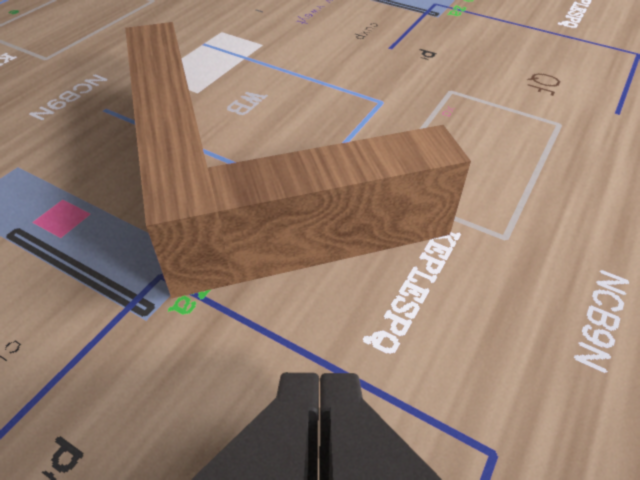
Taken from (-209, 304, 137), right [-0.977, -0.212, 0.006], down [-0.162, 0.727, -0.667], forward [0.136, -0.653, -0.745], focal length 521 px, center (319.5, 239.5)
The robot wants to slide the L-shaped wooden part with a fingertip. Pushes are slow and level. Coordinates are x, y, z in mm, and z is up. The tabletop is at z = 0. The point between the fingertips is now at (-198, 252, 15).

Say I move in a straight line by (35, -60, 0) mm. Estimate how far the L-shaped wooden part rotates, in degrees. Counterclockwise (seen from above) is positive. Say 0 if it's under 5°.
0
